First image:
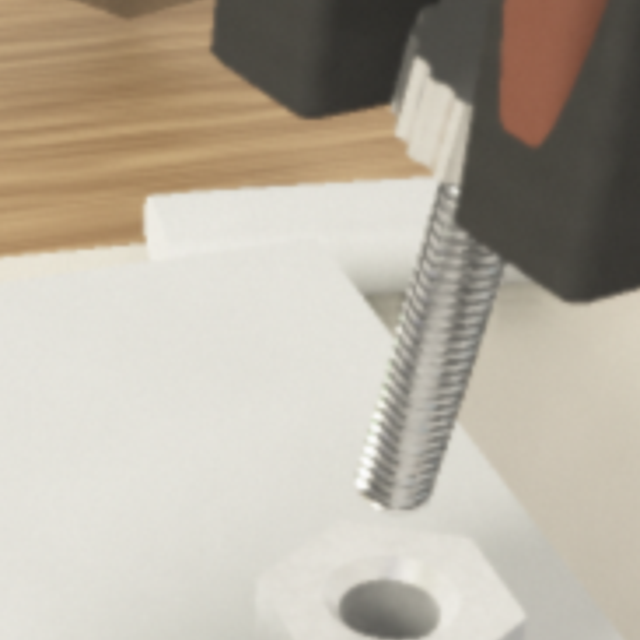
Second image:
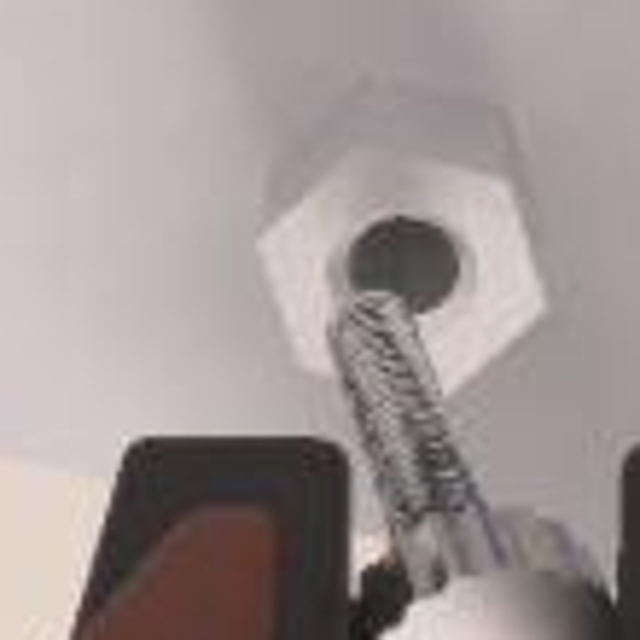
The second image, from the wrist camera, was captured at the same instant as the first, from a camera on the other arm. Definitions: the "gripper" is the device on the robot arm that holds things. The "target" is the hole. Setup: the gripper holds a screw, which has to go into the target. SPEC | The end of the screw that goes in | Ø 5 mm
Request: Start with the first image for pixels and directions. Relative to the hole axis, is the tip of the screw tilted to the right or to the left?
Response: Left
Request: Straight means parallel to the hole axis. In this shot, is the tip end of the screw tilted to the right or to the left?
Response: It's tilted to the left.
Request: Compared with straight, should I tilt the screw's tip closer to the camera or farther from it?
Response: Closer to the camera.
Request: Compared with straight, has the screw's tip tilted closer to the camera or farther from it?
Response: Farther from the camera.
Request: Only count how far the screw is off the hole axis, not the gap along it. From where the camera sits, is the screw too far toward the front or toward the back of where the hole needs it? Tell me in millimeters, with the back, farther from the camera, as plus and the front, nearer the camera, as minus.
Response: +1.5 mm
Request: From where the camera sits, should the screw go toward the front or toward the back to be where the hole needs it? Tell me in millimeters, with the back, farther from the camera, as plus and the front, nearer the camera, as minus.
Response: -1.5 mm
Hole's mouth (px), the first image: [391, 597]
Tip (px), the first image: [392, 488]
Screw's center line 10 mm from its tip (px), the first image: [428, 369]
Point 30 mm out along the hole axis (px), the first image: [435, 162]
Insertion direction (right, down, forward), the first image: [-0.05, 0.80, 0.60]
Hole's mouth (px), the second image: [402, 276]
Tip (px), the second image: [368, 328]
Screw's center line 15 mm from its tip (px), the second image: [422, 473]
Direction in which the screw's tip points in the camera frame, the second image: [-0.24, -0.47, 0.85]
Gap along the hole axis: 7.1 mm
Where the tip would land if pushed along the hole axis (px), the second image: [374, 267]
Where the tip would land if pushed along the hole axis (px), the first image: [383, 581]
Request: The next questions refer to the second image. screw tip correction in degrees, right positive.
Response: 13
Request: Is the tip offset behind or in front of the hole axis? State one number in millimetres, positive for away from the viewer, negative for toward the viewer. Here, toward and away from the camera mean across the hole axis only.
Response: -0.4
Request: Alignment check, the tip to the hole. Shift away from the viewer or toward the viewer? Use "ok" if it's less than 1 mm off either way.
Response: ok
